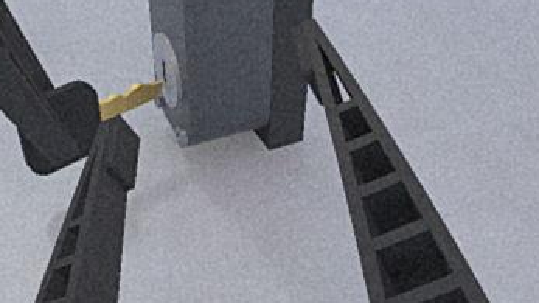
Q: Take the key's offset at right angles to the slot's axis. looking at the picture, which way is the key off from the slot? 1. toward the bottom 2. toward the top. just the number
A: 1
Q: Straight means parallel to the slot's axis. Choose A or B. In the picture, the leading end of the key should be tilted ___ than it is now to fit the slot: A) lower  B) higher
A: A
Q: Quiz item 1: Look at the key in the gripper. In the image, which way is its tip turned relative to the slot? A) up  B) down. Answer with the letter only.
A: A
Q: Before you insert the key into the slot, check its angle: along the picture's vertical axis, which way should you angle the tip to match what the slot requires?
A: Down
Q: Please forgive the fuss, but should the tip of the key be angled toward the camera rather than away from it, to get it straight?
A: Yes
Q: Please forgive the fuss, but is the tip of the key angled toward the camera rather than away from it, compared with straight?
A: No
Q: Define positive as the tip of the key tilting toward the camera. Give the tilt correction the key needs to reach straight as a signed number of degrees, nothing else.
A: 15
